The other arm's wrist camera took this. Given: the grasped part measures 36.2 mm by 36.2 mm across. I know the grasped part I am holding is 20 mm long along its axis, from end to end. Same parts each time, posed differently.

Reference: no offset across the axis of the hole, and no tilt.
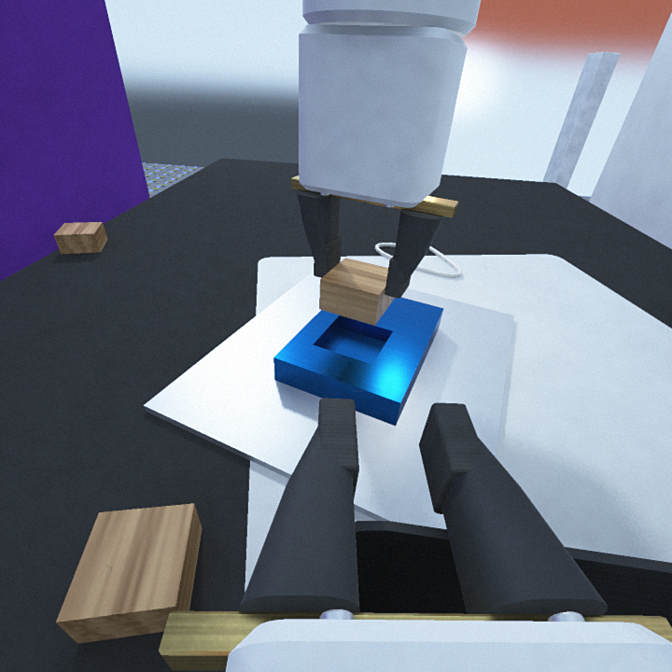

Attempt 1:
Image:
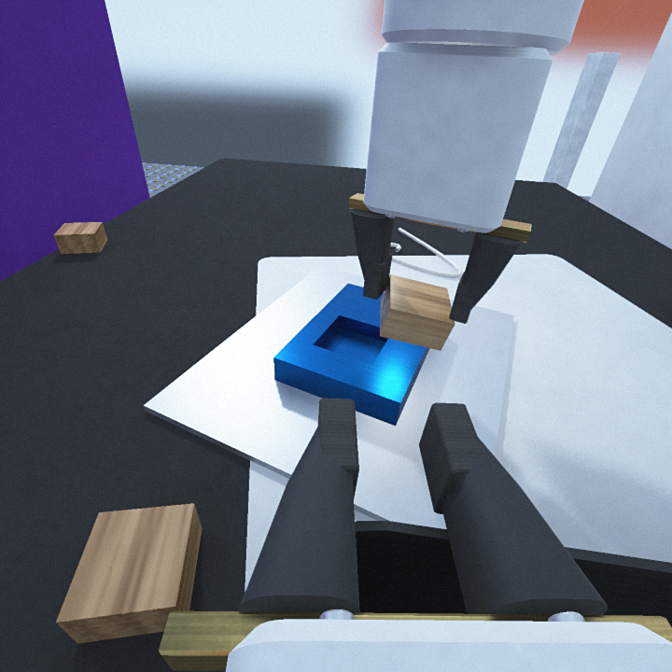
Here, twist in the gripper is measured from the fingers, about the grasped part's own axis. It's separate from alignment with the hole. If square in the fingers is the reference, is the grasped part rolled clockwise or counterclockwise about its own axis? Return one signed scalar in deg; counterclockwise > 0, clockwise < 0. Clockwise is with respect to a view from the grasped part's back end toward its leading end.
+19
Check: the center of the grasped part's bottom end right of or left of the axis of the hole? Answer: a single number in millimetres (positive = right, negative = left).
+32.9
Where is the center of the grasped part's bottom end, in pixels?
(409, 324)
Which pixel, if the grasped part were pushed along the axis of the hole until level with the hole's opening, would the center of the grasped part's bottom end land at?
(403, 352)
